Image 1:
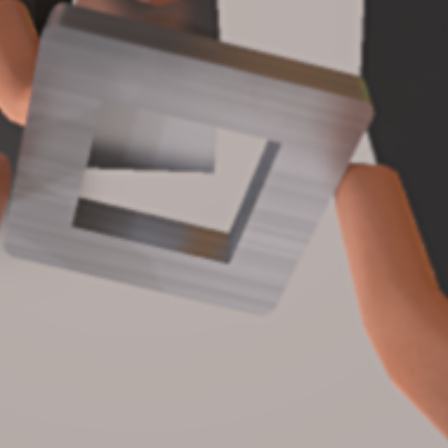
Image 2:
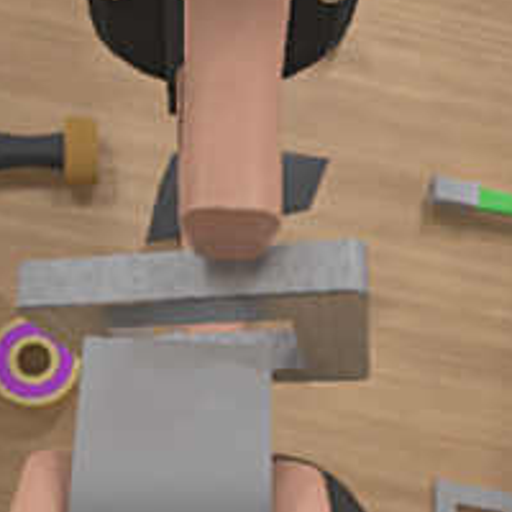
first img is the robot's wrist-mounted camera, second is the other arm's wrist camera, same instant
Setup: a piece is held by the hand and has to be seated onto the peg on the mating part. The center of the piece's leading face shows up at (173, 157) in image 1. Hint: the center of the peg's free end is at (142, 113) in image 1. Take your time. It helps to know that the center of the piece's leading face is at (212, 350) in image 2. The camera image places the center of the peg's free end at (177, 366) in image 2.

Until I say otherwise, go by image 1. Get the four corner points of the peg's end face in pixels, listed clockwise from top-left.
(61, 48), (221, 52), (214, 173), (71, 168)

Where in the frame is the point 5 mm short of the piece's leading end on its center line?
(170, 185)

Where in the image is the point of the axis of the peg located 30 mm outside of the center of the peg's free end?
(121, 319)

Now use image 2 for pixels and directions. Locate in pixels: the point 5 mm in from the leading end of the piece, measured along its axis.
(213, 310)

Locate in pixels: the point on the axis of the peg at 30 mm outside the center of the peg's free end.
(187, 142)

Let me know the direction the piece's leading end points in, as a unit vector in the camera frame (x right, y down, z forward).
[-0.04, 0.95, -0.32]

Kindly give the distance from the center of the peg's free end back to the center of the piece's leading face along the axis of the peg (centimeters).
0.35 cm

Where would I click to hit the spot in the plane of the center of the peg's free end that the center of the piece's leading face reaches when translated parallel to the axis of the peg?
(211, 377)

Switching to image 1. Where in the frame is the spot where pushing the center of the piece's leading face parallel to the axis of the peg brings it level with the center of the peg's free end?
(173, 139)

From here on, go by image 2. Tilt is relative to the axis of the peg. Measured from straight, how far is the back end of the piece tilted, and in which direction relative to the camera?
2°, toward the camera

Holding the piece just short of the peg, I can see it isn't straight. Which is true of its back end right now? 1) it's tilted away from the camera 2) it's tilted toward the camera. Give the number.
2

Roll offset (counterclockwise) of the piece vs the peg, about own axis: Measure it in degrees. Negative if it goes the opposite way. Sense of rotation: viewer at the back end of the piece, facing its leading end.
-14

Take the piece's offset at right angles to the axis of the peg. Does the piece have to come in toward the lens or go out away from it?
in

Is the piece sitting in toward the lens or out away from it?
out

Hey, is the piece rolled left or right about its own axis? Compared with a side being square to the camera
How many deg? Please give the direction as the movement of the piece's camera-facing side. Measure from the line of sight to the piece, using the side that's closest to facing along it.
Left, 11°

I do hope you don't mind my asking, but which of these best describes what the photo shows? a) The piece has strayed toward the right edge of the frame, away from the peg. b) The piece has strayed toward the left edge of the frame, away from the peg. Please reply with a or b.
a

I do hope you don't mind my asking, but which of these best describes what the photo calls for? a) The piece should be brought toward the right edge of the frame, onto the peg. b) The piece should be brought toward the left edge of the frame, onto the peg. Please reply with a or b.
b

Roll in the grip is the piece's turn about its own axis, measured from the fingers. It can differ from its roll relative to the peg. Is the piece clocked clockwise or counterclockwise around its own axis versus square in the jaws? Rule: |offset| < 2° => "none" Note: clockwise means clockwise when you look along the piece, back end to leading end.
Clockwise
